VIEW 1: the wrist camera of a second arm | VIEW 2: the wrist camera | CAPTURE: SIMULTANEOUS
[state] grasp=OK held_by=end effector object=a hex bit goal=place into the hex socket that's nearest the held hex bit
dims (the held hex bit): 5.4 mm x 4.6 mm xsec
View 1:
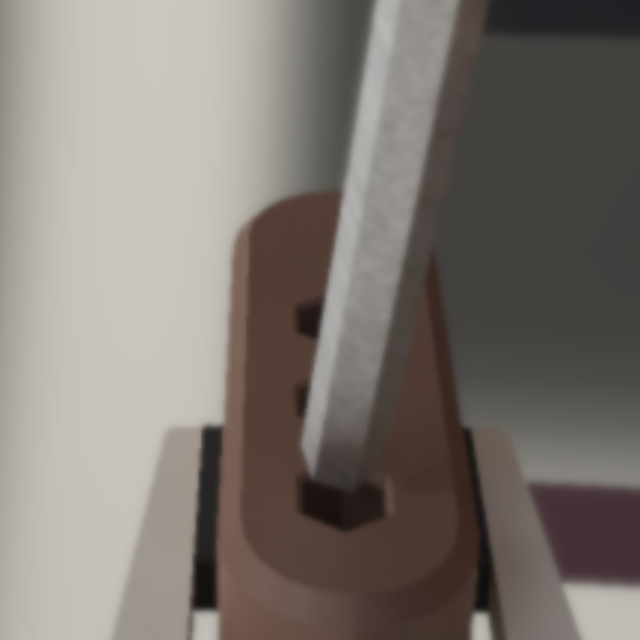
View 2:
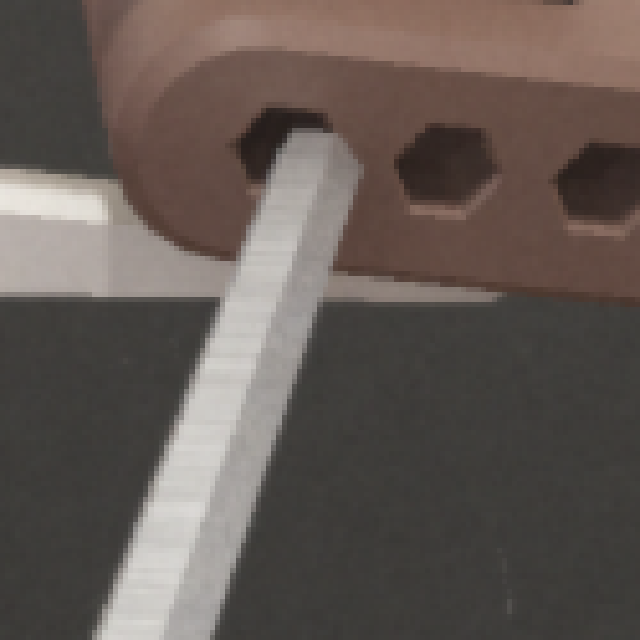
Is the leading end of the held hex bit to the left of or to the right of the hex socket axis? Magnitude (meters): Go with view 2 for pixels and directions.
0.0016 m right

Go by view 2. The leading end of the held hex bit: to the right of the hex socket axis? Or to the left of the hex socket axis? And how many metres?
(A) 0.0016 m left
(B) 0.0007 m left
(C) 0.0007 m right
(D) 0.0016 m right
D

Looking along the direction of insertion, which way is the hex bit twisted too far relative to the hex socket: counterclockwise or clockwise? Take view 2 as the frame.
counterclockwise

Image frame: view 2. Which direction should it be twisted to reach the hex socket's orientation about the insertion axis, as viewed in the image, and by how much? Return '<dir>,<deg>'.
clockwise,16
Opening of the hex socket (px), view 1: (344, 494)
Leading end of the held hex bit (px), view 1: (340, 459)
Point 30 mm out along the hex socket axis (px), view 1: (356, 72)
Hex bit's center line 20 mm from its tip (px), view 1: (380, 259)
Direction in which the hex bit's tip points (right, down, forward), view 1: [-0.09, 0.75, 0.66]
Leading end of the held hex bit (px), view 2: (318, 164)
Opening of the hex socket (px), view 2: (286, 153)
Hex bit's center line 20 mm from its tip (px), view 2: (254, 345)
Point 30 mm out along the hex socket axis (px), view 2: (372, 432)
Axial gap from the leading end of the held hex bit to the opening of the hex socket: 0.0014 m
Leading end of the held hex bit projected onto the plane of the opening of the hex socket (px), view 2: (314, 153)
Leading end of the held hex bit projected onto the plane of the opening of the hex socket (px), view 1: (340, 476)
